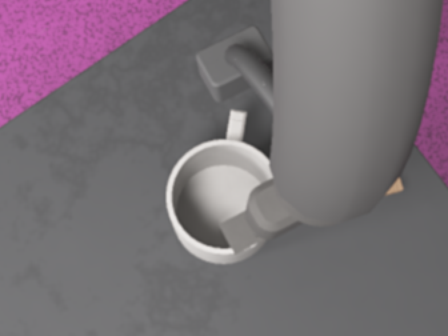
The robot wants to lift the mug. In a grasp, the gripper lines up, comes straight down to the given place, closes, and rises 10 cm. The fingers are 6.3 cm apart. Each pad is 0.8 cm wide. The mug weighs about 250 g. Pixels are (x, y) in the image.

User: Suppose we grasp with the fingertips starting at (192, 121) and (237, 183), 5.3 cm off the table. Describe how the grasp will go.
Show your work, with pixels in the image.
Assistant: Way in: clear.
The fingers overlap it by 3.7 cm from their tips.
Width at the pads: 0.7 cm
Once gripped, the pads press on it about 5° from head-on.
Weight: about 250 g
Center of mass: (224, 199), 3.7 cm horizontally from the middle of where it's gripped
The pads can hold that.
Answer: It's held firmly, and lifts cleanly.
